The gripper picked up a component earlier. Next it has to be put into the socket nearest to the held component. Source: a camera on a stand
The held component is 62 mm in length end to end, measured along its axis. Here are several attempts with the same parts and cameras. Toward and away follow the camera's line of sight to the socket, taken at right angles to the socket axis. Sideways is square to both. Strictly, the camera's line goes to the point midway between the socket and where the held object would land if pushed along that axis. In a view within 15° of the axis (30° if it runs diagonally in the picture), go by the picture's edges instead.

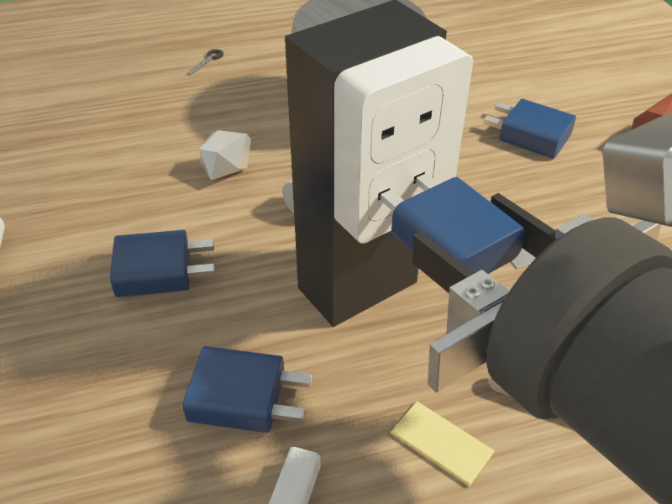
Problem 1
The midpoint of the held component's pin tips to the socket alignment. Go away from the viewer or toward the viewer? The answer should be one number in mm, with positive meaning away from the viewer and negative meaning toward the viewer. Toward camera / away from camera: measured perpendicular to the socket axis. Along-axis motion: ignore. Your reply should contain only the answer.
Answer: -0.2
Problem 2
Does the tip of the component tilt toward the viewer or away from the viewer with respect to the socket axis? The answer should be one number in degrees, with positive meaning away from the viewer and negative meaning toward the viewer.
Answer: 0
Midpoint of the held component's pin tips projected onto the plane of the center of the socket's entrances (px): [402, 185]
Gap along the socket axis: 0.5 mm

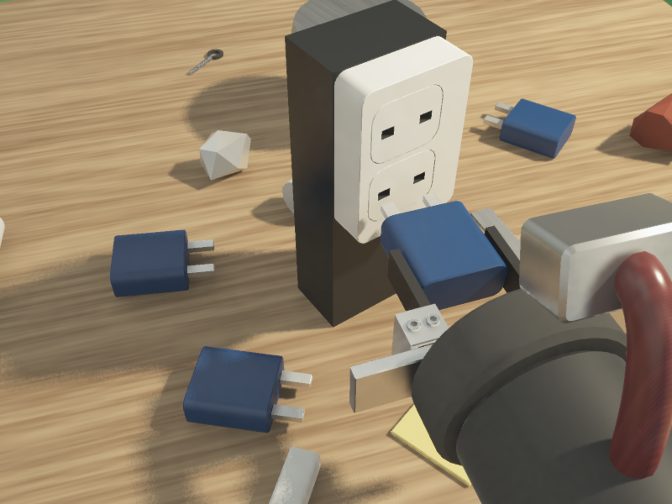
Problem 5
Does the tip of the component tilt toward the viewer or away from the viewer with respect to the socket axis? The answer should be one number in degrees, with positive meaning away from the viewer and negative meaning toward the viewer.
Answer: 11
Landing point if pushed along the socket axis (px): [397, 192]
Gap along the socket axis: 8.0 mm

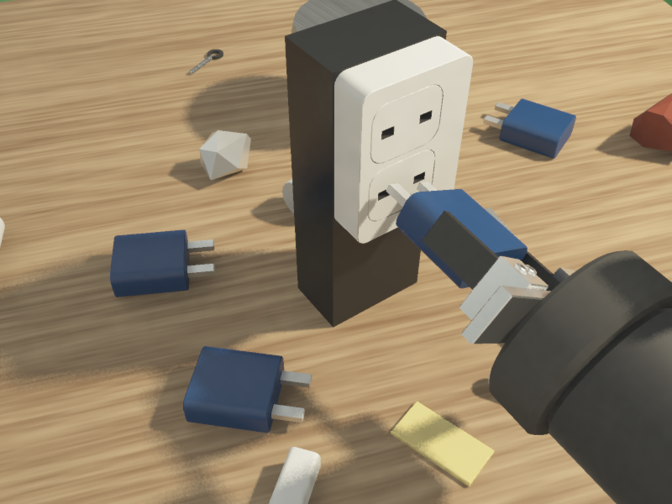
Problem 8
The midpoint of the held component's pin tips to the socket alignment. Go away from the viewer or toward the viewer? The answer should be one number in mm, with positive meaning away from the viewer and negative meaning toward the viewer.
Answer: 2.1
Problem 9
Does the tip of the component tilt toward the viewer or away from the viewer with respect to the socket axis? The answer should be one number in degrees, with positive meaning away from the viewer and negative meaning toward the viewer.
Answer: -4
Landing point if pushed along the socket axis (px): [402, 181]
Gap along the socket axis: 3.8 mm
